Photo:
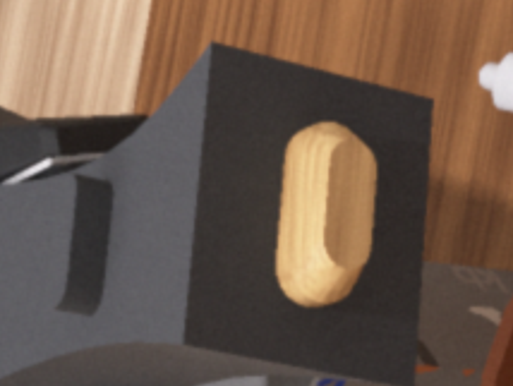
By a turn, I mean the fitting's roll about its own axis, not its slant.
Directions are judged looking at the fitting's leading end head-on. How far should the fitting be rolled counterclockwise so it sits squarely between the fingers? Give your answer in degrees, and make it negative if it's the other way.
18
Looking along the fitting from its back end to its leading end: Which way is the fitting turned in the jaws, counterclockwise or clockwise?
counterclockwise
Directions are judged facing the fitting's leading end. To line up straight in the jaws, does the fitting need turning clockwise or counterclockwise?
counterclockwise
